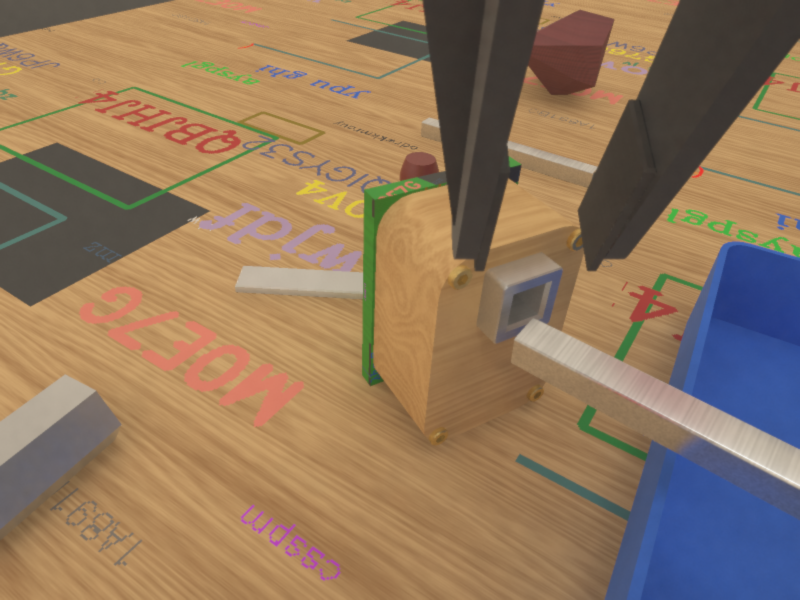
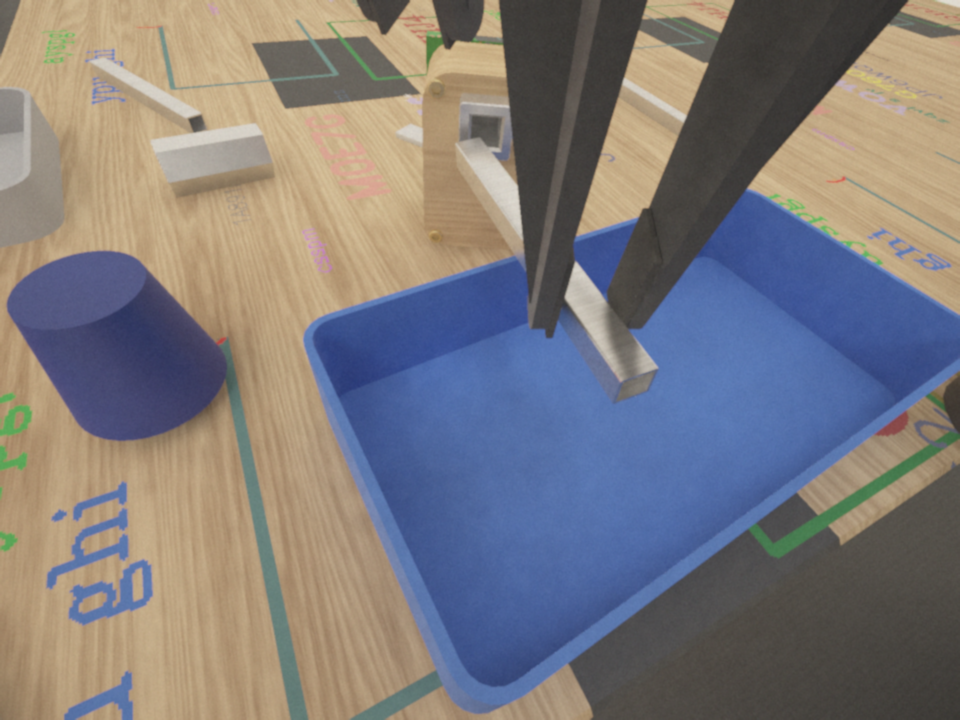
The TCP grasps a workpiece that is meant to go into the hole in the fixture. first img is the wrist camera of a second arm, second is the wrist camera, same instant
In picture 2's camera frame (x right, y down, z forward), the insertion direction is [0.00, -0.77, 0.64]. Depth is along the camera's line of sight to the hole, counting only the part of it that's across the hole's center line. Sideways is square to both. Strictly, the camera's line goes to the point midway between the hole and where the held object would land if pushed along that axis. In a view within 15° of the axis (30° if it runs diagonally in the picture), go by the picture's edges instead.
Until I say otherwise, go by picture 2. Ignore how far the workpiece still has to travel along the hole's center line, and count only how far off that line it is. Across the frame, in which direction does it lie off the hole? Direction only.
left

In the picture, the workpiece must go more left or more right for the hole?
More right

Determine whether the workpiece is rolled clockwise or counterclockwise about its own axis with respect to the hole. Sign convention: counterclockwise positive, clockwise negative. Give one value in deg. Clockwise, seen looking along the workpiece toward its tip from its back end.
7

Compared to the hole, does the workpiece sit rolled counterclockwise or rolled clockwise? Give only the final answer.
counterclockwise

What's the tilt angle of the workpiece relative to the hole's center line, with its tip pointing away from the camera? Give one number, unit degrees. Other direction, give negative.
-1

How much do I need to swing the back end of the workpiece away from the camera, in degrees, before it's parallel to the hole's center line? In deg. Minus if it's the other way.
-1

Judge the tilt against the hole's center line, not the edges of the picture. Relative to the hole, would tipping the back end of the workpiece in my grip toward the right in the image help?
No

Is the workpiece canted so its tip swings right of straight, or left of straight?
Left

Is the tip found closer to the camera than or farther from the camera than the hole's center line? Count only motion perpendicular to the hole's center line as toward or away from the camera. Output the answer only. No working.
farther

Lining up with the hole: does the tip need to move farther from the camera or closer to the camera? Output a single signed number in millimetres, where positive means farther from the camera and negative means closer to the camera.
-4.7

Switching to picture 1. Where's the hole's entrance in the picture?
(528, 306)

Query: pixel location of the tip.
(522, 340)

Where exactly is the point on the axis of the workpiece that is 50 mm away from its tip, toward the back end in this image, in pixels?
(712, 439)

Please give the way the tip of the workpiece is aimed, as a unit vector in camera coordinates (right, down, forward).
[-0.78, -0.42, 0.47]

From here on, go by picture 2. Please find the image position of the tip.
(468, 153)

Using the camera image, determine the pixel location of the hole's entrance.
(485, 133)

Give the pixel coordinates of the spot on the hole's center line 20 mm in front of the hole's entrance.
(485, 159)

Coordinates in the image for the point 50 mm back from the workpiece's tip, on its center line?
(523, 229)

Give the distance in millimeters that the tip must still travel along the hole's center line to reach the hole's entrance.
6.0 mm

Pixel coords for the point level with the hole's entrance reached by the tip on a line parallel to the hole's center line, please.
(469, 145)

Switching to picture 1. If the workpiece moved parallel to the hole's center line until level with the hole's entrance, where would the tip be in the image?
(508, 327)
